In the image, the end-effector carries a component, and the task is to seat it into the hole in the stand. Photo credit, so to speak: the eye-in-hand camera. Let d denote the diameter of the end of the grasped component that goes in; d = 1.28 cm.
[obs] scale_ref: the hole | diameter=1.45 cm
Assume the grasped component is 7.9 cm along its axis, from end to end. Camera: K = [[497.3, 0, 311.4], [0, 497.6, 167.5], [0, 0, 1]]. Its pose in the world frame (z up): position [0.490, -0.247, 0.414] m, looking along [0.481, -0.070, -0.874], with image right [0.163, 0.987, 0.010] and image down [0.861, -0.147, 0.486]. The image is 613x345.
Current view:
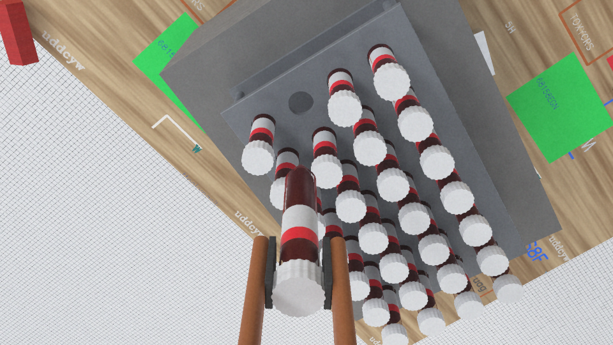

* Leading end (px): [301, 167]
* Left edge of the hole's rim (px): [288, 103]
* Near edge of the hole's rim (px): [301, 91]
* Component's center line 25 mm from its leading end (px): [300, 198]
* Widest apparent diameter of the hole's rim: 26 px
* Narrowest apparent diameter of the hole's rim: 24 px
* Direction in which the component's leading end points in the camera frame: [-0.01, -0.49, 0.87]
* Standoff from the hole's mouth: 73 mm
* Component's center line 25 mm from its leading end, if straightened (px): [300, 198]
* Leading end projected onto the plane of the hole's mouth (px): [302, 104]
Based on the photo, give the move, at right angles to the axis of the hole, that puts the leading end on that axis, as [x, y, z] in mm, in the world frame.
[-0.4, -0.5, 0.0]
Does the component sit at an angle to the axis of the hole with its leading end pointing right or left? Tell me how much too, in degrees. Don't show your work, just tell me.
0.0°
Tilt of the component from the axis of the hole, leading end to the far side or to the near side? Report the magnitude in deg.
0.1° to the near side
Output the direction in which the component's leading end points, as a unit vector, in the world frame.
[0.00, 0.00, -1.00]
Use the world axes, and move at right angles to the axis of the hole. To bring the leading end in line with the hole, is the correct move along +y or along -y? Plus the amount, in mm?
1 mm -y
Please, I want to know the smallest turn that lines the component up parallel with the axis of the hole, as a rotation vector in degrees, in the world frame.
[0, 0, 0]
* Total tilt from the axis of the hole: 0.1°
